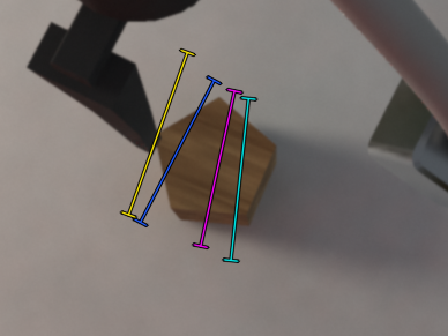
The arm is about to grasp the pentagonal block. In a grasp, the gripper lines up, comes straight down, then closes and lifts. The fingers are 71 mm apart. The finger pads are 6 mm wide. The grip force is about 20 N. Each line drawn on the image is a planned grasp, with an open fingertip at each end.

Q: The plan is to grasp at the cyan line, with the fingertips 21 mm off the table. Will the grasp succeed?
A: Yes.
